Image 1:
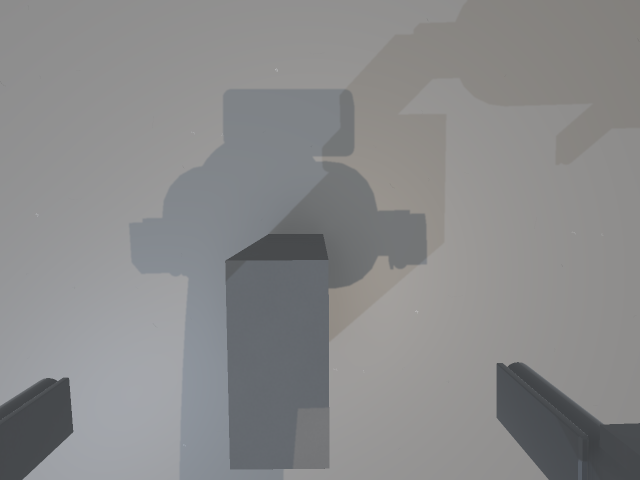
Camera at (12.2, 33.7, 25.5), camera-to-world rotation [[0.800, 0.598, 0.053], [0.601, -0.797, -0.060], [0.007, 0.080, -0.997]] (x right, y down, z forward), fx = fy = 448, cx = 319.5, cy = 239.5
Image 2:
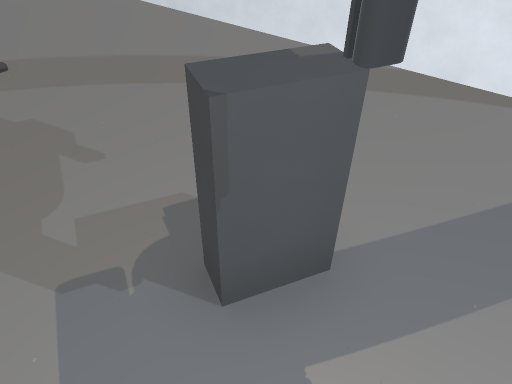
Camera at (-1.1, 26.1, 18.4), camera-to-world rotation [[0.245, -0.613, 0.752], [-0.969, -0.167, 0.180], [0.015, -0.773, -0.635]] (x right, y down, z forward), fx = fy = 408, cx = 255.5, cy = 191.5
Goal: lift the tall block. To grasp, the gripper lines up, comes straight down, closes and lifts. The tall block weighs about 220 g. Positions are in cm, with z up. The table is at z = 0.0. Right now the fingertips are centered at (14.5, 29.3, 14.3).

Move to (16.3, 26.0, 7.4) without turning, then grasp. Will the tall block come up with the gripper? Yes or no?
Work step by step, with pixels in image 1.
Open fingertips: (155, 416) and (416, 407)
Their height above the table: 7.4 cm
Way in: clear.
The fingers overlap it by 4.6 cm from their tips.
Width at the pads: 3.0 cm
Once gripped, the pads press on it head-on.
Weight: about 220 g
Center of mass: (290, 317), 3.3 cm horizontally from the middle of where it's gripped
The pads can hold that.
Answer: Yes

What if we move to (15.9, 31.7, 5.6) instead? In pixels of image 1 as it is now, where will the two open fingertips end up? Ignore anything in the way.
(234, 294) and (476, 286)

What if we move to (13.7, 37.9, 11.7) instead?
(259, 130) and (618, 119)
